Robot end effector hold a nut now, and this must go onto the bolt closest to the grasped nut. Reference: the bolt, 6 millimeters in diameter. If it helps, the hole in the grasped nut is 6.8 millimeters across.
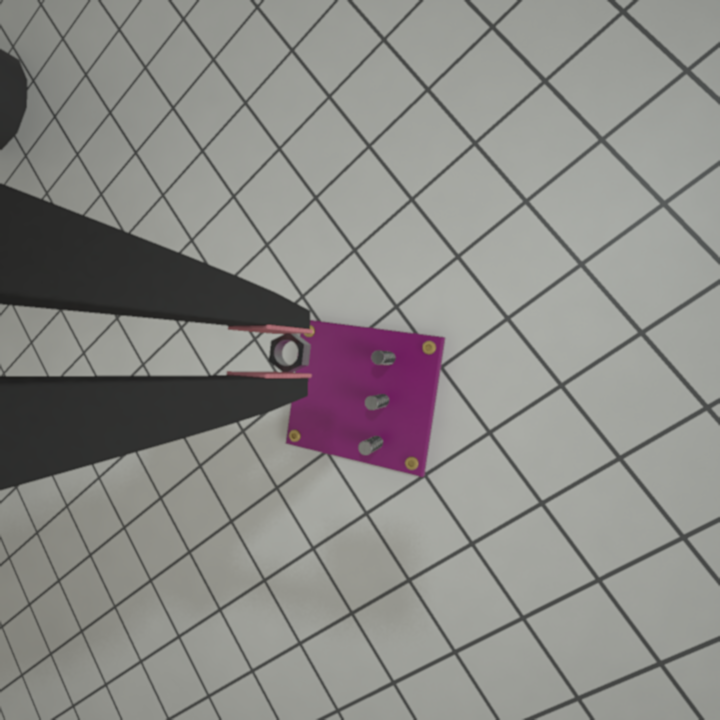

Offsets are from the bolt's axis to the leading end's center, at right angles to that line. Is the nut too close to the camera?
No.
